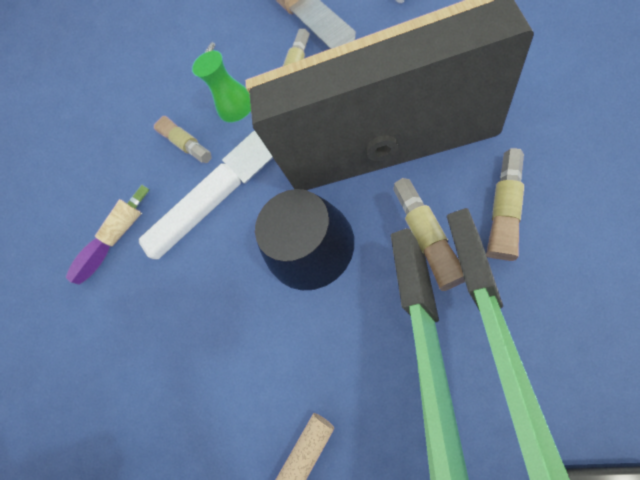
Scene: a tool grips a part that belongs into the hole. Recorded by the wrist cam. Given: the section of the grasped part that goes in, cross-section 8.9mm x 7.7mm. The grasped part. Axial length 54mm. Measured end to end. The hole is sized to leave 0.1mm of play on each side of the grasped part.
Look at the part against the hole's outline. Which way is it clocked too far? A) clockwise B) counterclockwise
B
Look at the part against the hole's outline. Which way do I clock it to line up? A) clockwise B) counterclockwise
A
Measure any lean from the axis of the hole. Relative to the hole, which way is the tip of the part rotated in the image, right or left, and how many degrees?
Left, 10 degrees
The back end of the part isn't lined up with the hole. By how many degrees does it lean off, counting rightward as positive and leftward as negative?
+10°
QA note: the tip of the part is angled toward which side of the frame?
Left
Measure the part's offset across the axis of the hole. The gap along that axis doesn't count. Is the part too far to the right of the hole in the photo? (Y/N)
Y
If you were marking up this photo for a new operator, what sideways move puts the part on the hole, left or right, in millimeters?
Left, 4.2 mm
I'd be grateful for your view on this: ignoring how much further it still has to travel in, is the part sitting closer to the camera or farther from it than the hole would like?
farther
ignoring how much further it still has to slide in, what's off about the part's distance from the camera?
it's too far
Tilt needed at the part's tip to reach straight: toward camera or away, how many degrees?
Toward, 4°
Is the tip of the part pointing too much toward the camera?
No
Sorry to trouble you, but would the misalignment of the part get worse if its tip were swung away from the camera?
Yes
